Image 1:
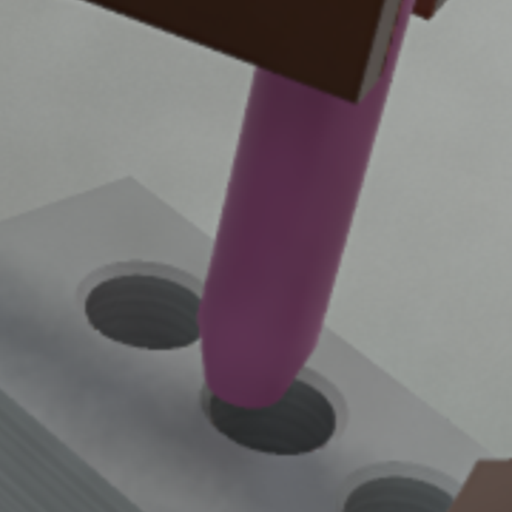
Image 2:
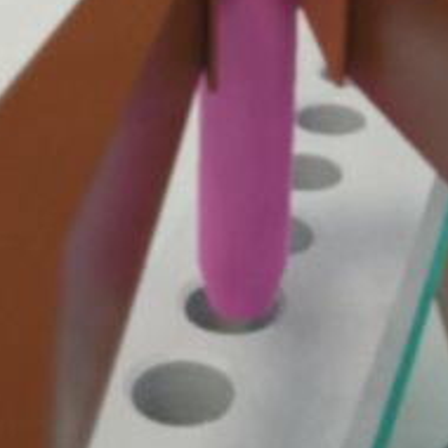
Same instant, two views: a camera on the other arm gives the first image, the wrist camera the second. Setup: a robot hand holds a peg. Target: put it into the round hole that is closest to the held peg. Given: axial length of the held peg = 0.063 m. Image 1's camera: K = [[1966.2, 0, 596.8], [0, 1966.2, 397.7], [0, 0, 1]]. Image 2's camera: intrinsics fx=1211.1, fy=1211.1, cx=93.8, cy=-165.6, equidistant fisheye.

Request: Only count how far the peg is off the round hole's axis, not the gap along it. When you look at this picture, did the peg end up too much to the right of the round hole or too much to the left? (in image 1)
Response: left
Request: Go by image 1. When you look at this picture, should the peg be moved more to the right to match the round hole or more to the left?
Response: right
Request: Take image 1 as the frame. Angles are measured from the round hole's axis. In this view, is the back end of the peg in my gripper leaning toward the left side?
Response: No
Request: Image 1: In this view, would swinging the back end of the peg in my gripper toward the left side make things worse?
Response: No
